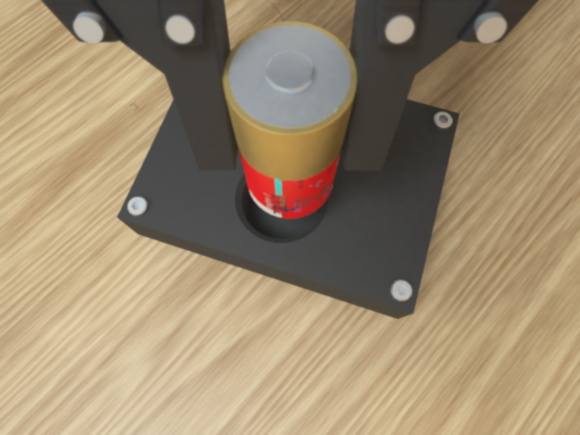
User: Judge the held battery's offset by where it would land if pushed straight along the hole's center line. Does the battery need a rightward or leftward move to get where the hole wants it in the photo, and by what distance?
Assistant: Leftward, 3 mm

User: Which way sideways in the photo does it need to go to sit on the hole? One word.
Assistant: left

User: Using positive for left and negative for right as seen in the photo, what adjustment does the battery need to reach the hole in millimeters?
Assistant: +3 mm

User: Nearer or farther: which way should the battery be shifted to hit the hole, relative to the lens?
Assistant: Nearer
